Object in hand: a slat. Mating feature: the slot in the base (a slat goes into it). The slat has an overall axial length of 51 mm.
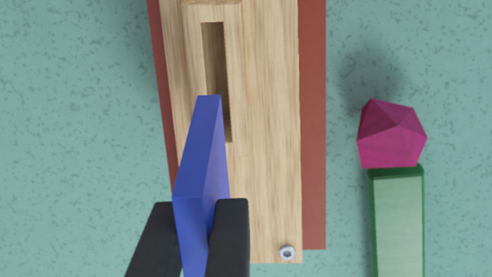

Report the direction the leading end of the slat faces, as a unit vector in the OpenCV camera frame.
[0.00, -0.51, 0.86]
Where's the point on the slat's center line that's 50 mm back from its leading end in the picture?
[197, 267]
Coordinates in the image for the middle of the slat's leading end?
[215, 154]
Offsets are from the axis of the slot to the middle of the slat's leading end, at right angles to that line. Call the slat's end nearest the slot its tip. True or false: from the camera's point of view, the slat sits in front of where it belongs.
False
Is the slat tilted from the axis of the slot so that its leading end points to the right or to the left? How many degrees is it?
Left, 4.0°
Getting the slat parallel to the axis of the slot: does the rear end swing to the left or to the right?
Left
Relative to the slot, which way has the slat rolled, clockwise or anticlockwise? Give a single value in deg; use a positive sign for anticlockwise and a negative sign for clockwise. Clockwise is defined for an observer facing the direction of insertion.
0.0
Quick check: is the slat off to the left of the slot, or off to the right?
It's off to the right.
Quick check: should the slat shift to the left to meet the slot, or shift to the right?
It should shift to the left.
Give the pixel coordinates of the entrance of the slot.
[216, 85]
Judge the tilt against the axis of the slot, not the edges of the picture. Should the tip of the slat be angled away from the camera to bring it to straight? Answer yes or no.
yes
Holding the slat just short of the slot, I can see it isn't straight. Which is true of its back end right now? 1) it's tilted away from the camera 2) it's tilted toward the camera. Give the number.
1
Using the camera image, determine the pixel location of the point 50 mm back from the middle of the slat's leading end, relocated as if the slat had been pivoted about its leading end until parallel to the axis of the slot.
[186, 252]
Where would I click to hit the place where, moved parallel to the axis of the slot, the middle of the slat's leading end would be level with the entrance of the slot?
[223, 129]
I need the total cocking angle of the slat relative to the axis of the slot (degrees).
5.5°
